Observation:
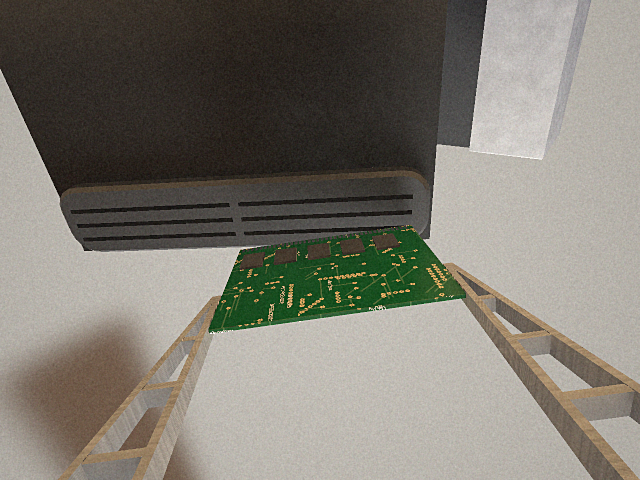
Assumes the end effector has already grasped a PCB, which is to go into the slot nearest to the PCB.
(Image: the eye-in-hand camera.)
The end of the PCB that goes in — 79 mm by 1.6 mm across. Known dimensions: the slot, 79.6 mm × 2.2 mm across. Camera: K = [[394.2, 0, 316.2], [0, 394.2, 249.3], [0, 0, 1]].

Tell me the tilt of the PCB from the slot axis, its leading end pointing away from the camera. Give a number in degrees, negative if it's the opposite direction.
10

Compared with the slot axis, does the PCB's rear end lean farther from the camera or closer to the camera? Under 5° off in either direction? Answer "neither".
Closer
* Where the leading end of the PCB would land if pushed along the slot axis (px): [326, 230]
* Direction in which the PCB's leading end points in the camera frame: [-0.03, -0.37, 0.93]
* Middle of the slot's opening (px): [325, 230]

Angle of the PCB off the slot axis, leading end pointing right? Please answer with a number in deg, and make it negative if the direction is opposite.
-5

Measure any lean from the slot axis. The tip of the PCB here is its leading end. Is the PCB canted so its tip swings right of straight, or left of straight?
Left
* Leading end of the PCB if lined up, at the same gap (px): [325, 238]
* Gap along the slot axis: 7.4 mm

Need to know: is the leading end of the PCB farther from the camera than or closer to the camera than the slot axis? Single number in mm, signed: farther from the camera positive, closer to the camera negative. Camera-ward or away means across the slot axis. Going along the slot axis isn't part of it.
0.2
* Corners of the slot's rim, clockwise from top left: [246, 231], [408, 225], [408, 229], [247, 235]
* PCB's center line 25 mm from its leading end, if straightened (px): [322, 269]
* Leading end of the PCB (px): [325, 238]
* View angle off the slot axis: 29°

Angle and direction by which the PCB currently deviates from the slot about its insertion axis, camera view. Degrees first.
4° counterclockwise

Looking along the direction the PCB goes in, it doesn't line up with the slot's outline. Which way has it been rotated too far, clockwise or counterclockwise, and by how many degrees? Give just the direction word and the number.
counterclockwise 4
